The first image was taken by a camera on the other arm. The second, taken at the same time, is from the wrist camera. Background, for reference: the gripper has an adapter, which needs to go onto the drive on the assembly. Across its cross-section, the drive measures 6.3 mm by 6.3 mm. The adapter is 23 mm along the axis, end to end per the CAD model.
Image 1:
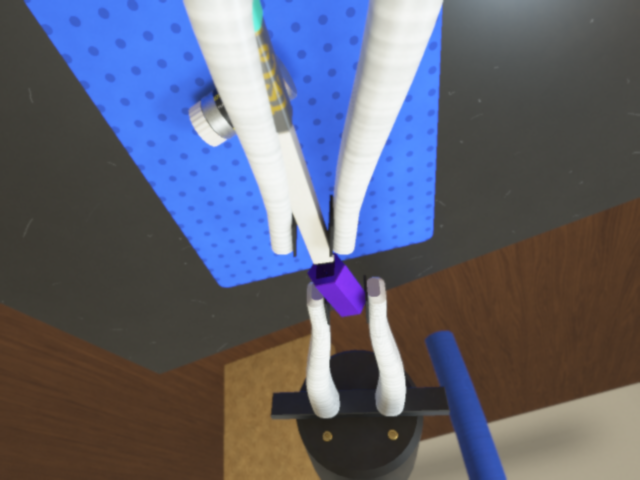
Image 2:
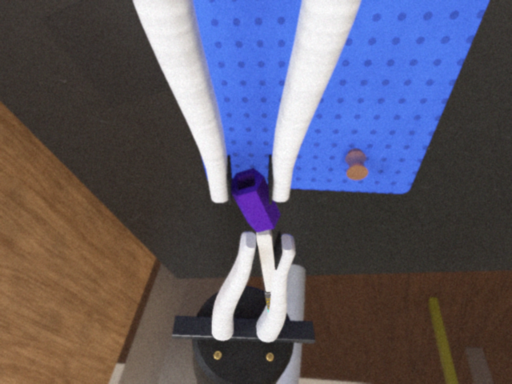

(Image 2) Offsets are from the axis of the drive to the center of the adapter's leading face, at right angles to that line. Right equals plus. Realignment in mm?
-1 mm

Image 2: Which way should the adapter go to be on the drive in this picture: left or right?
left

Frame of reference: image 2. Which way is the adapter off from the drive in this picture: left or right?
right

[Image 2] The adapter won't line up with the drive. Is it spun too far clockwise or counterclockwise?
It's spun 3° too far counterclockwise.

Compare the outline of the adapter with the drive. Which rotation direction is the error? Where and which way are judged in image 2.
Counterclockwise

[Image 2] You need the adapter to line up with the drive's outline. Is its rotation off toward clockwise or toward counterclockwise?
It's off toward counterclockwise.

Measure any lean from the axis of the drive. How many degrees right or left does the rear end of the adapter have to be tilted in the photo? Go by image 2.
12° right.

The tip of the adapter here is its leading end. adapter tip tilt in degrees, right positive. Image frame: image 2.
12
